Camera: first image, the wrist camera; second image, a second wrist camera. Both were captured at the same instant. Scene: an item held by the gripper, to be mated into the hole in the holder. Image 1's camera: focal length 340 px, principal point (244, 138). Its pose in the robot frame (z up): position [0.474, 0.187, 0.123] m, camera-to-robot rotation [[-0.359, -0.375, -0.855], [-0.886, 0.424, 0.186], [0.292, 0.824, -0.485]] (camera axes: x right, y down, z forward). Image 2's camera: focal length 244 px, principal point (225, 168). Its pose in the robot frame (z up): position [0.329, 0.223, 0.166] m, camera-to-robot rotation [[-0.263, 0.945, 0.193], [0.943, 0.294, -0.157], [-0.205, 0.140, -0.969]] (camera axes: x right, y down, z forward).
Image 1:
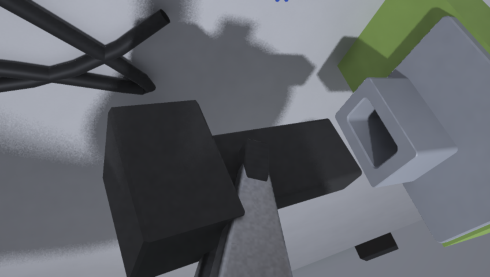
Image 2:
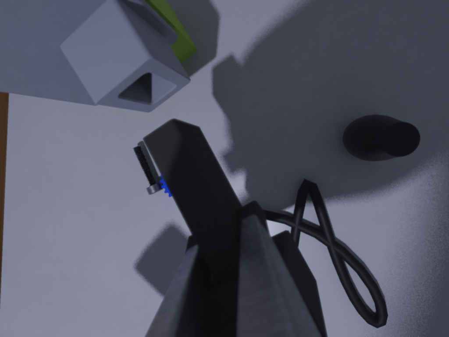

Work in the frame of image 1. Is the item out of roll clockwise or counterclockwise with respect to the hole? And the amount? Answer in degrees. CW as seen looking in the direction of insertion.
0°
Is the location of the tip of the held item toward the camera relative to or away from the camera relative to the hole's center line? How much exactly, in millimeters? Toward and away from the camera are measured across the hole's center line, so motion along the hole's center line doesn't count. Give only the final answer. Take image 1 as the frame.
Toward, 2 mm
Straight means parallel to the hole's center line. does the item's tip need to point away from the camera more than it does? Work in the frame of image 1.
no
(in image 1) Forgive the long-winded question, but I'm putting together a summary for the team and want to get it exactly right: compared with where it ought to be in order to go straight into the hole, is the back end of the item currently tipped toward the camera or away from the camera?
Toward
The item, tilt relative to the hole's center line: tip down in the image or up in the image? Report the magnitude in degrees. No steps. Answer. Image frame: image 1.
Up, 5°
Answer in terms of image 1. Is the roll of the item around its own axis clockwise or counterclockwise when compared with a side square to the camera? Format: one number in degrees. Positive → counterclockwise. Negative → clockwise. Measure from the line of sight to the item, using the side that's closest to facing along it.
+23
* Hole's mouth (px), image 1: (370, 132)
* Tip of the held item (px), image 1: (334, 153)
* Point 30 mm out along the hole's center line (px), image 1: (315, 137)
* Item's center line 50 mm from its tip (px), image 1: (227, 177)
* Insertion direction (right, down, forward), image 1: [0.90, -0.07, 0.43]
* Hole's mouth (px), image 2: (150, 90)
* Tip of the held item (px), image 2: (174, 132)
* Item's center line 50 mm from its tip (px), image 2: (231, 242)
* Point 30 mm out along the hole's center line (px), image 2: (186, 148)
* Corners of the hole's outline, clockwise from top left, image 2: (117, 96), (147, 72), (176, 86), (152, 104)
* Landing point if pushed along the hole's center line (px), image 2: (144, 85)
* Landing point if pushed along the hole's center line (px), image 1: (375, 149)
